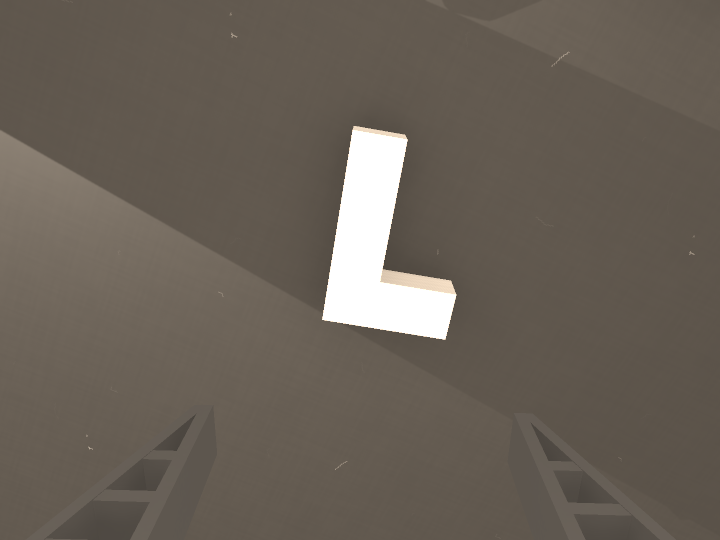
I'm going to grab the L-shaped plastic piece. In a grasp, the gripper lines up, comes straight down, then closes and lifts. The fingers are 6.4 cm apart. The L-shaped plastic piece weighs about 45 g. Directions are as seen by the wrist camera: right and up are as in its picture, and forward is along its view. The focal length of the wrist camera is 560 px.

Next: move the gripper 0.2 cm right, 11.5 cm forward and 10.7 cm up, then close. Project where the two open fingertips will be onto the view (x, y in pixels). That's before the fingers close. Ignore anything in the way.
(291, 99) and (442, 102)

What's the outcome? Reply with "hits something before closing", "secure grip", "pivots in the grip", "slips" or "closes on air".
closes on air

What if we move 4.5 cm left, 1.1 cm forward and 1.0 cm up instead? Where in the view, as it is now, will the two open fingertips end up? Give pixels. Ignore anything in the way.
(36, 372) and (305, 379)

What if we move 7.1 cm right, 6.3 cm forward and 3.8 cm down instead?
(480, 491) and (675, 496)
